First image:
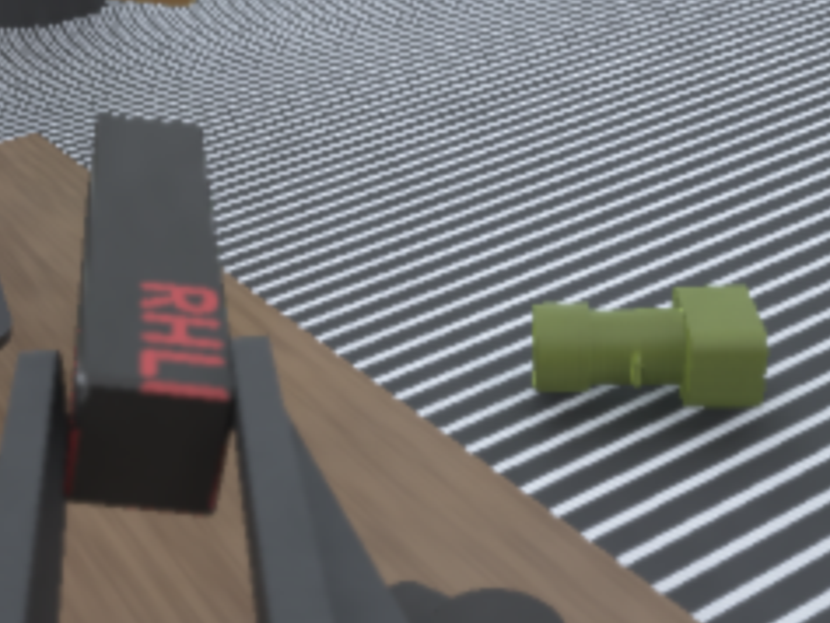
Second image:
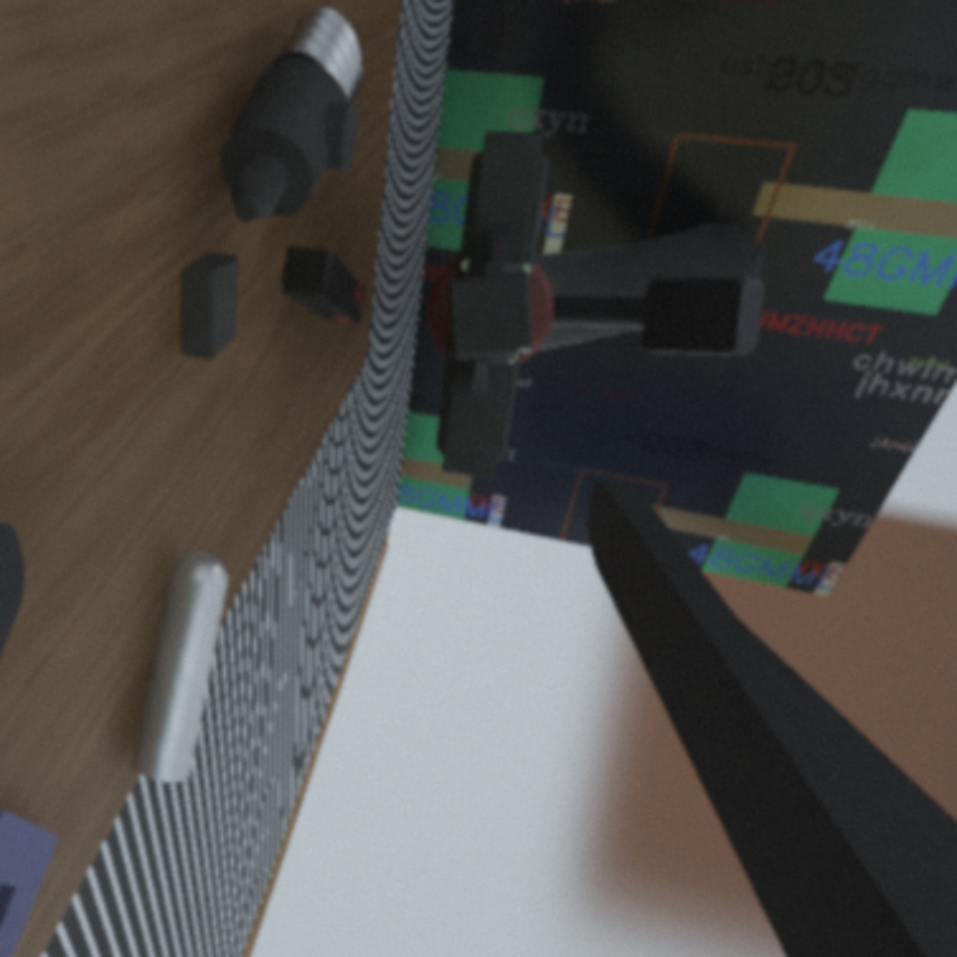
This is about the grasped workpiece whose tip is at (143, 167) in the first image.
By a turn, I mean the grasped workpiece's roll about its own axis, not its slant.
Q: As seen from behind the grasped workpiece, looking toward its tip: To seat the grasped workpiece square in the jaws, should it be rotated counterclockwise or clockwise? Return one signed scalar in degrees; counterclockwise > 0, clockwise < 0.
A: 12
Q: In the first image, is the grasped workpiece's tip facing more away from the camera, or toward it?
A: Away
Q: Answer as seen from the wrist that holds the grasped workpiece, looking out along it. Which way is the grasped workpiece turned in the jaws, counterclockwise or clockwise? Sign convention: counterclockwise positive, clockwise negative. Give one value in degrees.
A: -12
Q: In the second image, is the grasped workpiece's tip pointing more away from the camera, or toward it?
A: Toward
